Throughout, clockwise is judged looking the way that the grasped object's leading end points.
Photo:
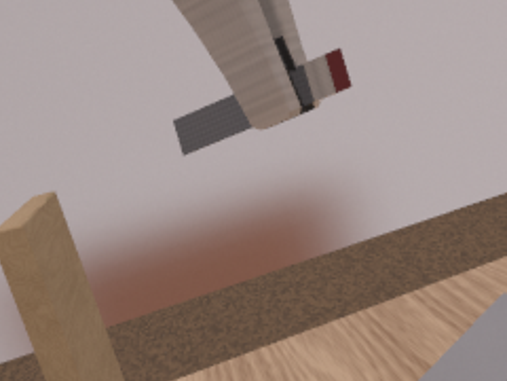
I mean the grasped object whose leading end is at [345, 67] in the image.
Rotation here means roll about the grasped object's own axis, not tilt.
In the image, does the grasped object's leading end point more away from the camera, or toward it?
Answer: toward

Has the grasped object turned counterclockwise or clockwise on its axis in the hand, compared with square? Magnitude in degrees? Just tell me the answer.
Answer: counterclockwise, 13°
